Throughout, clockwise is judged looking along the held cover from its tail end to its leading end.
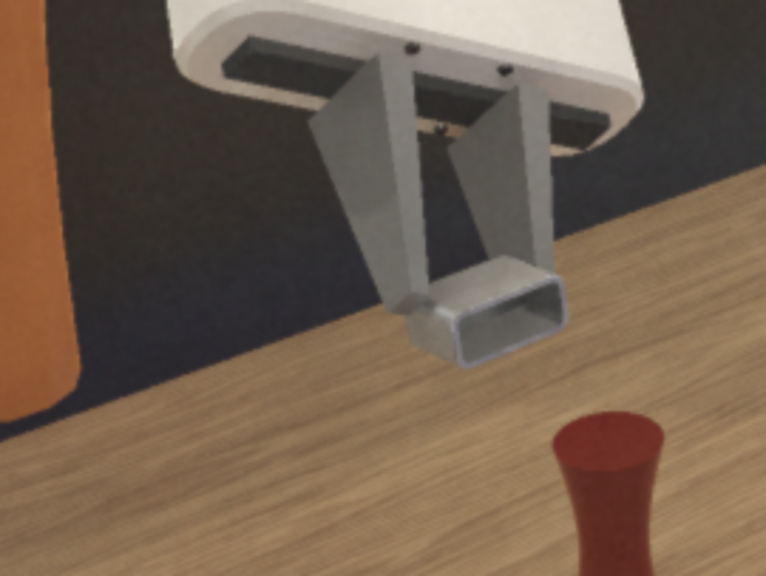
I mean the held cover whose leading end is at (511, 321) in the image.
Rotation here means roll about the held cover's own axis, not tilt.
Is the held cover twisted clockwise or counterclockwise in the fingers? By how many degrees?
26 deg clockwise

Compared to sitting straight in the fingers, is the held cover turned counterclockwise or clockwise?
Clockwise
